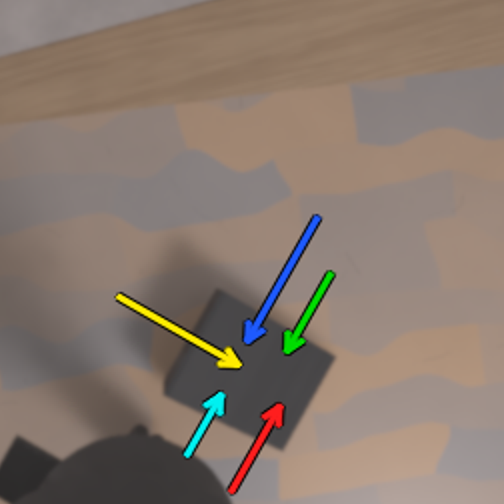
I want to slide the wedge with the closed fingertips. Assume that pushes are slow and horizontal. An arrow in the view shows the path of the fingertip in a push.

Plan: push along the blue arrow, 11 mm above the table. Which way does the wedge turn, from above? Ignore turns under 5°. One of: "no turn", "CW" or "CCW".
no turn
